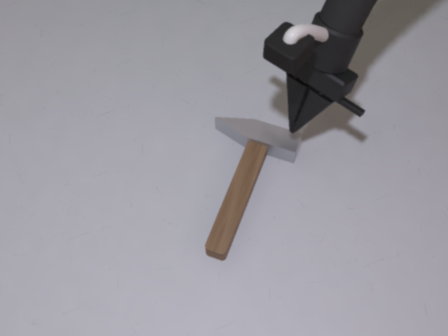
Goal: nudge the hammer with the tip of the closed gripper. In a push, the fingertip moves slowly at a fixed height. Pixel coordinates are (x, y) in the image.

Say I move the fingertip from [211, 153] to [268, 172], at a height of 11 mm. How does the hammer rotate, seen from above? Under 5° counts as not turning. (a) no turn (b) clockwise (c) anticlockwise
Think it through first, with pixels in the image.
In the image, it goes mostly right.
The center of mass is at [262, 143].
The push's line passes below the center of mass.
Pushing right, below the center of mass, turns it counterclockwise.
Answer: c
